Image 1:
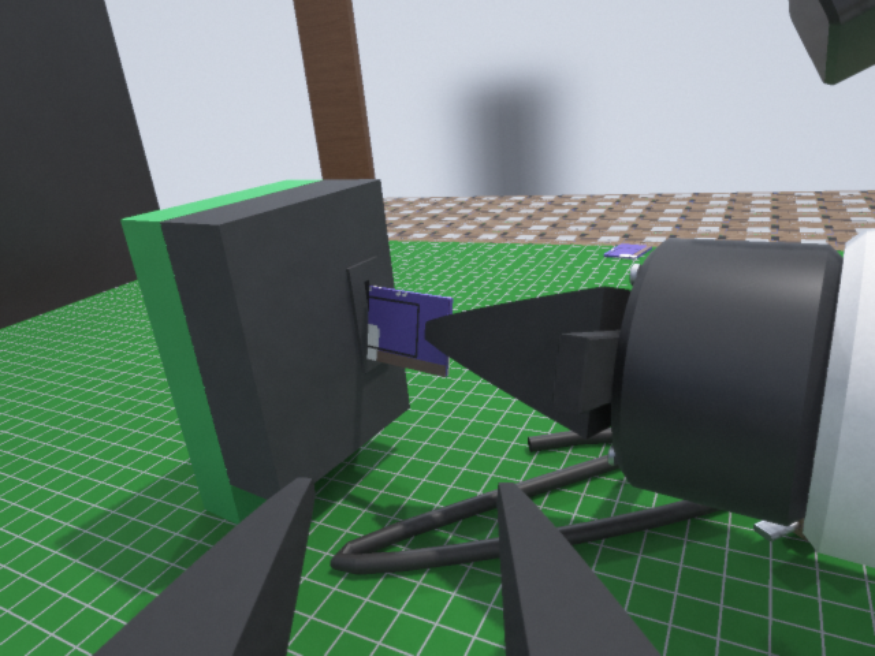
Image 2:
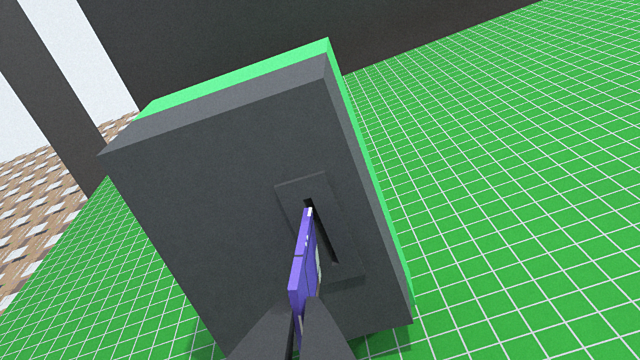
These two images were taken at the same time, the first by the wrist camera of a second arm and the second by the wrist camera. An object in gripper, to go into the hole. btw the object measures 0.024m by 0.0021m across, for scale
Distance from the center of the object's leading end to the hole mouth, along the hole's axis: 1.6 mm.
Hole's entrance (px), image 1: (371, 315)
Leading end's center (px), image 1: (370, 322)
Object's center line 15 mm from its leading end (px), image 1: (405, 329)
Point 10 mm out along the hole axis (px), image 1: (395, 319)
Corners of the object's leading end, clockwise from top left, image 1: (369, 286), (373, 286), (371, 357), (366, 358)
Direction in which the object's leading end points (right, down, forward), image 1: [-0.80, -0.15, 0.59]
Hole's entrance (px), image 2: (321, 233)
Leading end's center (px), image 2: (313, 242)
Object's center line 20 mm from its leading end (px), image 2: (305, 291)
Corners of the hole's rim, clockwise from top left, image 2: (302, 199), (310, 197), (339, 264), (332, 266)
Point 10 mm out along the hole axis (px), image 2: (320, 254)
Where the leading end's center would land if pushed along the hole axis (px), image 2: (313, 239)
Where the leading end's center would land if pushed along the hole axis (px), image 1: (366, 322)
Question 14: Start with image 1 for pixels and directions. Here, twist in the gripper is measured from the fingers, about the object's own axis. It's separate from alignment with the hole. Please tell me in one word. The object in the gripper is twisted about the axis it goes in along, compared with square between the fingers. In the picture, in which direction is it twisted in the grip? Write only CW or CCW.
CCW
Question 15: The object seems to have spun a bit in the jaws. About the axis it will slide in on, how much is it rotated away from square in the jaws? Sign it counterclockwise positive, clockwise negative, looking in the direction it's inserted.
6°
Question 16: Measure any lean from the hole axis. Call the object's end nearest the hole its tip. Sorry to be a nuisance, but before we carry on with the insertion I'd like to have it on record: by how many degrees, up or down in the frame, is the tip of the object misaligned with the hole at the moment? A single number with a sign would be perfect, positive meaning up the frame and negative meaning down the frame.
+2°
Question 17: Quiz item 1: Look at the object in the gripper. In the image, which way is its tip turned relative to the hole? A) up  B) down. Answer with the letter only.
A
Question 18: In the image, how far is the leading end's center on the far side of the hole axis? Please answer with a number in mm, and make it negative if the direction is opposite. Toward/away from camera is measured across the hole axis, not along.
-2.2
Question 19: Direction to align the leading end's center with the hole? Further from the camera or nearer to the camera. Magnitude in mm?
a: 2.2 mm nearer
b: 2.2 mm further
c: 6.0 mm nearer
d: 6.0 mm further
b
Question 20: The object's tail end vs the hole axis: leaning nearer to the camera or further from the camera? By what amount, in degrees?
Nearer, 3°
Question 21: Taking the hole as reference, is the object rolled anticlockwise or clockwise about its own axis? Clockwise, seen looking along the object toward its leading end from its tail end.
Clockwise
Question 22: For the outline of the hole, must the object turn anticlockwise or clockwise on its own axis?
Anticlockwise
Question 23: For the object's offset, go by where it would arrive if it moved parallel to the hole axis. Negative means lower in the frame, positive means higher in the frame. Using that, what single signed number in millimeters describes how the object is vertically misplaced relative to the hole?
-2.4 mm
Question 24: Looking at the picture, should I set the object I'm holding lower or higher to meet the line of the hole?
higher
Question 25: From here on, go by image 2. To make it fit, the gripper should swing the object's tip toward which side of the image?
Left
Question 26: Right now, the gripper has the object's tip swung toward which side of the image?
Right
